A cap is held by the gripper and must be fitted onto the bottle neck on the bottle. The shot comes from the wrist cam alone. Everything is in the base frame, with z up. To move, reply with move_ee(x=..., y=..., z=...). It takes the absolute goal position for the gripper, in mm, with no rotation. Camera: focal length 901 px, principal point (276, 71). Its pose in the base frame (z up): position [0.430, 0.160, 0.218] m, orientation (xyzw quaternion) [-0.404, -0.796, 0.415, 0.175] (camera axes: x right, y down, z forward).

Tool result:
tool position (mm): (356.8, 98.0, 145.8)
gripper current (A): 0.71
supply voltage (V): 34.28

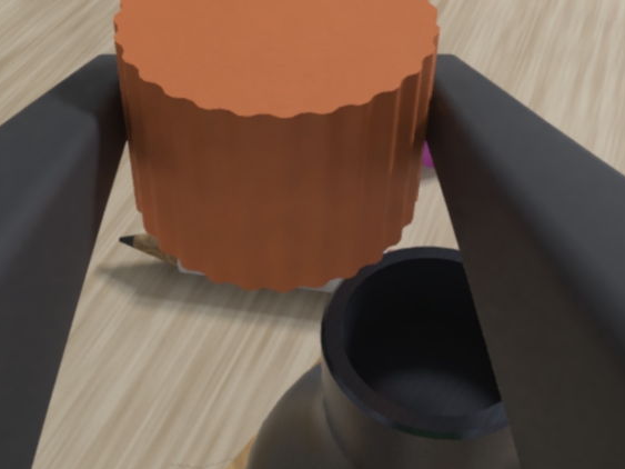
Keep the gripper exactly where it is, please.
move_ee(x=356.8, y=98.0, z=145.8)
